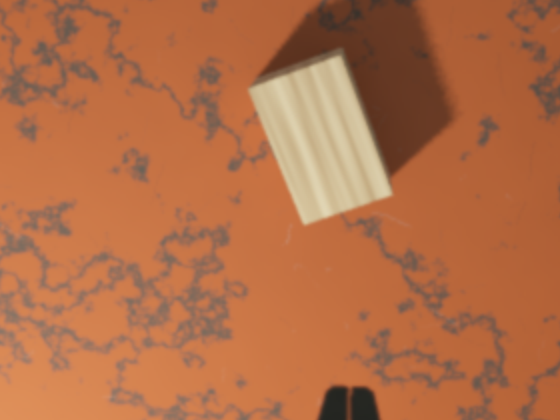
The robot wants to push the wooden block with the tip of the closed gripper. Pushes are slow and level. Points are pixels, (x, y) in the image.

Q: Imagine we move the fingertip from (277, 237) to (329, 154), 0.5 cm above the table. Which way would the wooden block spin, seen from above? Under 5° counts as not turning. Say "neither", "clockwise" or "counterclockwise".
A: counterclockwise
